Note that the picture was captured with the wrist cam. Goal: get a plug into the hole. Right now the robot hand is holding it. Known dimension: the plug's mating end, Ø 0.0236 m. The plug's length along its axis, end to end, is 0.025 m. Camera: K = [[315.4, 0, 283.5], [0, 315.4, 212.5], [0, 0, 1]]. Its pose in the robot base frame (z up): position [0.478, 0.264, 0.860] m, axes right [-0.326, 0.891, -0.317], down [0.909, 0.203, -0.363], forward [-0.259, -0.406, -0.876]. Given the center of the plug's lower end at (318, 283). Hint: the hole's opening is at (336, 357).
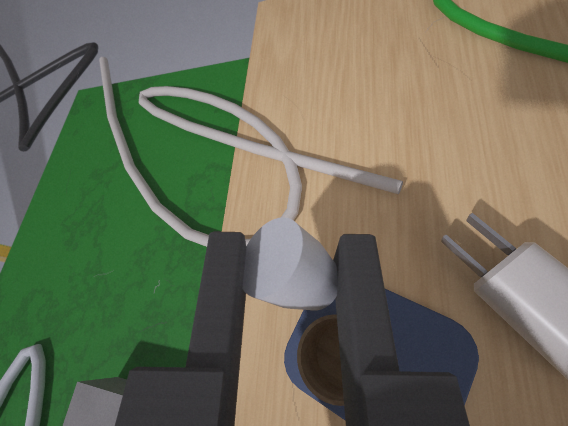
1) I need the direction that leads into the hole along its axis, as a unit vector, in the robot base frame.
[0.00, 0.00, -1.00]

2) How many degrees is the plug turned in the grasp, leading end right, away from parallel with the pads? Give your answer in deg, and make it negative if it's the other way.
41

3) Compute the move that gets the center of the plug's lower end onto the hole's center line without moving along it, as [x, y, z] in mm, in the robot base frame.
[20.2, 11.2, 0.0]

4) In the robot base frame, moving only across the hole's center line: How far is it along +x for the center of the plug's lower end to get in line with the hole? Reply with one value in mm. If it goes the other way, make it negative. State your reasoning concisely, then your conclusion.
Move right ≈ 3.5 mm, along [-0.34, 0.94, 0.00]
Move toward the bottom of the picture ≈ 22.8 mm, along [0.94, 0.34, 0.00]
x: 3.5 × -0.34 + 22.8 × 0.94 = 20.2 mm
Answer: 20.2

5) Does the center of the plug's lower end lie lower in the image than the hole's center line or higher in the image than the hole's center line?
higher

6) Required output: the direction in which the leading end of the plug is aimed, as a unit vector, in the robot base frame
[0.06, 0.43, -0.90]

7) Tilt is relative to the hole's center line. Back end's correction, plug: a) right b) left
a

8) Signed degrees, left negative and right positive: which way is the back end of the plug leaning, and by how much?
-23°

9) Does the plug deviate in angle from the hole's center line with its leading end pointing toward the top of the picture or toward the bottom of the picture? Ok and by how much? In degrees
12° down

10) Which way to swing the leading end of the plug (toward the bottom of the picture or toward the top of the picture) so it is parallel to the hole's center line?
up

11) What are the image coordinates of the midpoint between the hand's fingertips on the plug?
(291, 247)

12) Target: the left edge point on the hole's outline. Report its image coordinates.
(300, 357)

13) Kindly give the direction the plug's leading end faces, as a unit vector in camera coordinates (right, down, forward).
[0.65, 0.47, 0.60]

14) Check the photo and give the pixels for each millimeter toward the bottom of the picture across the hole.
3.4

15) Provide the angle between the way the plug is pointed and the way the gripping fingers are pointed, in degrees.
91

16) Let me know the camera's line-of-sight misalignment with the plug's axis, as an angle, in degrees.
41

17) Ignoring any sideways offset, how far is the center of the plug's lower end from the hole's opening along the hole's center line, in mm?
Can't tell exactly when looking along the axis: roughly 0 to 9 mm. A look from the side would settle it.

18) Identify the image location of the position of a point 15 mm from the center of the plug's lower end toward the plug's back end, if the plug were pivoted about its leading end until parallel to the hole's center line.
(307, 275)
